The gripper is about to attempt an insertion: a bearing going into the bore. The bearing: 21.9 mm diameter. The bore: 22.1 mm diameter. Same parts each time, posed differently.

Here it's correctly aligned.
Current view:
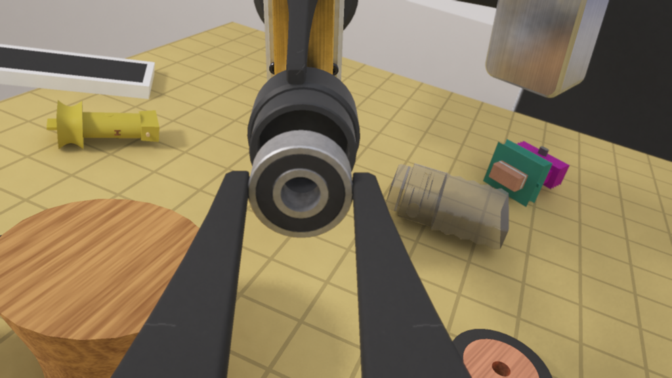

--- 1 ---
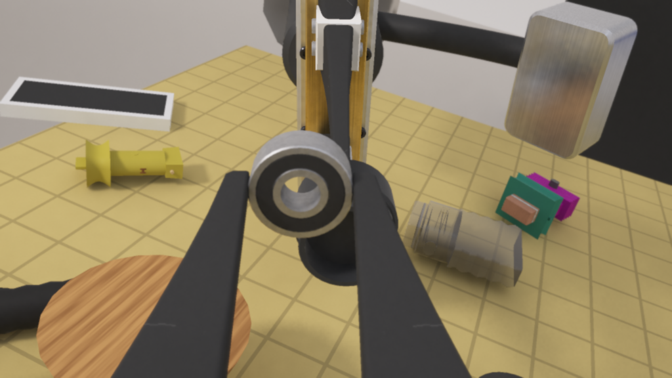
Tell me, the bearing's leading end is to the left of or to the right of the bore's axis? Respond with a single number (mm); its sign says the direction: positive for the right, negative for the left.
-10.7
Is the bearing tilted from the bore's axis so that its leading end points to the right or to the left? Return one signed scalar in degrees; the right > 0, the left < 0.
0
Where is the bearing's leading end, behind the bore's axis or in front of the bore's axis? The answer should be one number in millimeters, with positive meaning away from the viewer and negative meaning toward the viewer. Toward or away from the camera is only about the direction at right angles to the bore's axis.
-26.2
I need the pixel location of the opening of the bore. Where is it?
(347, 248)
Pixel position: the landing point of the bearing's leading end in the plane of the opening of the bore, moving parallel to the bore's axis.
(303, 156)

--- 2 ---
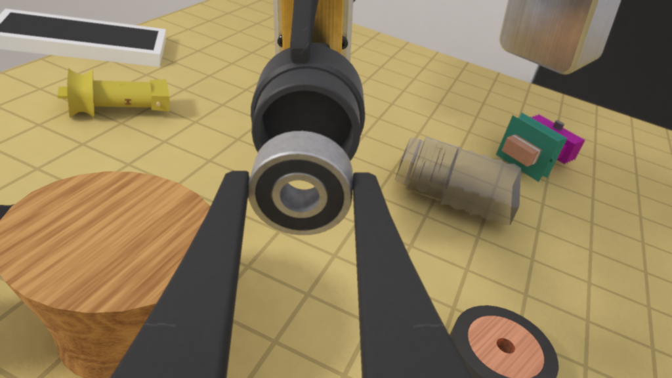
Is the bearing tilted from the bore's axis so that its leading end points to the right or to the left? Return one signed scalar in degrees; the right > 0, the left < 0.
2
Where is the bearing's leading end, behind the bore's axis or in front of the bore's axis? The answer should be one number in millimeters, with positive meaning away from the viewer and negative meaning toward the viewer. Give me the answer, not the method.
3.5
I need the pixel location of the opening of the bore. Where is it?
(306, 134)
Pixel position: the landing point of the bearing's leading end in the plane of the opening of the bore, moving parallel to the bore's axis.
(305, 147)

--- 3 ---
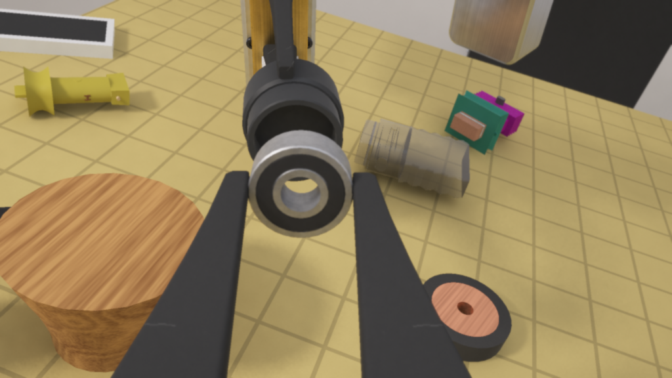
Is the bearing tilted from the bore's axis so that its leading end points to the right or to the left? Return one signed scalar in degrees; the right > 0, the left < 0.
4
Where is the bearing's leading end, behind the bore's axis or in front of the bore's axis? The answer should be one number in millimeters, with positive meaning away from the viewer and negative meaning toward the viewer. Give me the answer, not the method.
-7.1
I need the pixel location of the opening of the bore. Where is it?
(295, 142)
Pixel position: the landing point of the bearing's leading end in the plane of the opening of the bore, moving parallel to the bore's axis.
(295, 118)

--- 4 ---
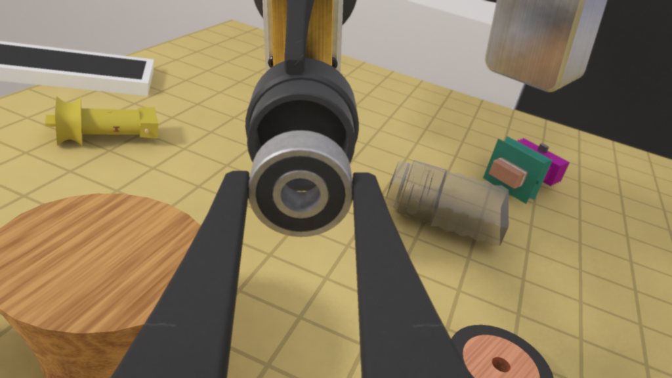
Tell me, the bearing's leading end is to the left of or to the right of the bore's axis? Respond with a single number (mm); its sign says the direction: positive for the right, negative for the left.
0.5
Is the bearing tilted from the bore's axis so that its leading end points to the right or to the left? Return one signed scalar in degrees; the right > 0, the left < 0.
0
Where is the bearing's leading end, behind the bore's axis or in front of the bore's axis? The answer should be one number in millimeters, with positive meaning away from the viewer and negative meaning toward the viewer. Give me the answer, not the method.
2.1
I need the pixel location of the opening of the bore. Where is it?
(301, 144)
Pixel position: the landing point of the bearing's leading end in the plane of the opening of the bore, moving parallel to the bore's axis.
(302, 152)

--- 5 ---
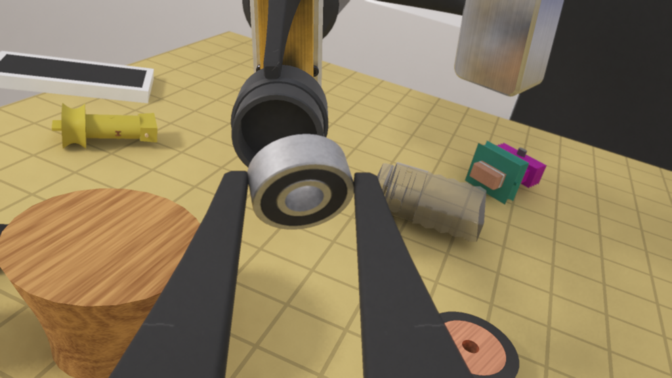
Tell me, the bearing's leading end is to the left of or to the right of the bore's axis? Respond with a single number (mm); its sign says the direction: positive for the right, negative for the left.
5.8
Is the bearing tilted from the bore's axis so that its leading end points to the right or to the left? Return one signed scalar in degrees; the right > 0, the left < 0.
-15
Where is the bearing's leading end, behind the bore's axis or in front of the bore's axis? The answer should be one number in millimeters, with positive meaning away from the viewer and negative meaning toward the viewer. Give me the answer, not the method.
-7.3
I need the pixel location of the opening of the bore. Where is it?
(277, 137)
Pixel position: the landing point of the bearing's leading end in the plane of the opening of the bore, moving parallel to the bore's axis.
(301, 116)

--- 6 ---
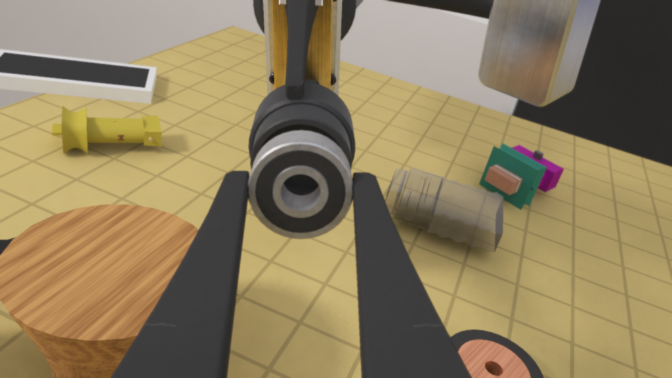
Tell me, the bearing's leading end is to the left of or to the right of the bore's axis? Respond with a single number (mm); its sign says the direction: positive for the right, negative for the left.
0.3
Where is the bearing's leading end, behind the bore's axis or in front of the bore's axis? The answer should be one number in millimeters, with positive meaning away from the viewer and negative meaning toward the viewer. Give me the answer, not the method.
-5.6
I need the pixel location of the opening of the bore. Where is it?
(301, 165)
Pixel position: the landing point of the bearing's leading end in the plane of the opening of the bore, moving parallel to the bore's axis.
(303, 144)

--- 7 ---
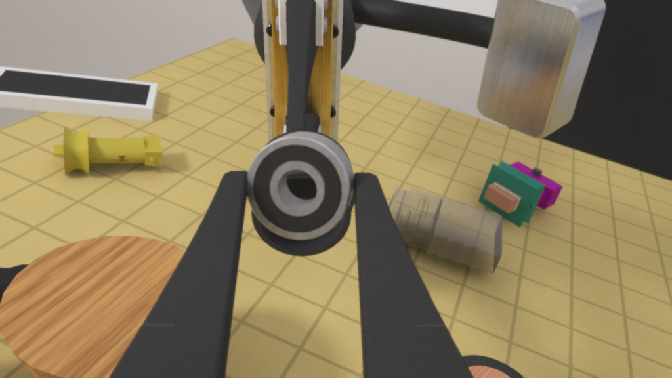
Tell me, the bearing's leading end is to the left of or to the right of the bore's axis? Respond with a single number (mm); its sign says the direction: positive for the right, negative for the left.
0.5
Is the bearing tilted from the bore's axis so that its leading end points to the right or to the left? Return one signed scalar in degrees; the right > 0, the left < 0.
11
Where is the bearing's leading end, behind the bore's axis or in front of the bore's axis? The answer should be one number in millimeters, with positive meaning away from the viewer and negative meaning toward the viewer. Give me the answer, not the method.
-17.6
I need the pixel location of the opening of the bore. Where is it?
(301, 216)
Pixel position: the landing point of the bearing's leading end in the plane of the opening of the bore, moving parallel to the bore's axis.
(306, 154)
